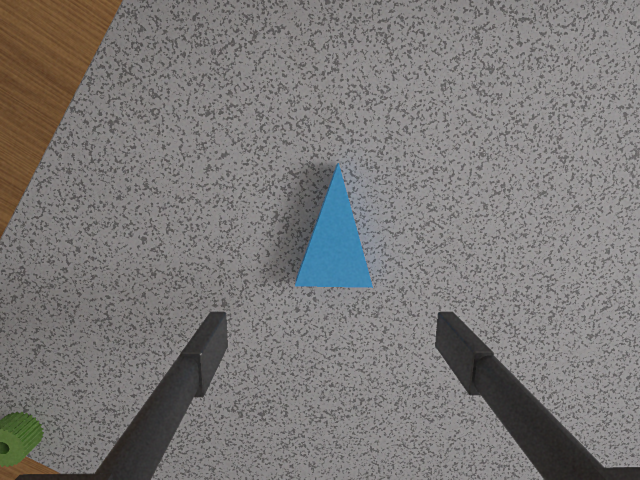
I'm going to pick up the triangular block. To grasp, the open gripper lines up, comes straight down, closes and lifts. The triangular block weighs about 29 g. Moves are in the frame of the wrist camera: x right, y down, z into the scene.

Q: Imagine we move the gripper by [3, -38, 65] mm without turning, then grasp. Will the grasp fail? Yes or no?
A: No

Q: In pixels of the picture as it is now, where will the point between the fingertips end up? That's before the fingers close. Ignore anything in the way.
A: [333, 246]

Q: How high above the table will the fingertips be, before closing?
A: 7 mm

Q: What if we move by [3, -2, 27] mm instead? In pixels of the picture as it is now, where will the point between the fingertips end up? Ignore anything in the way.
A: [335, 312]

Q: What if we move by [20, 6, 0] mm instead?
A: [374, 342]

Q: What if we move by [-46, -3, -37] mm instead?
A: [209, 348]
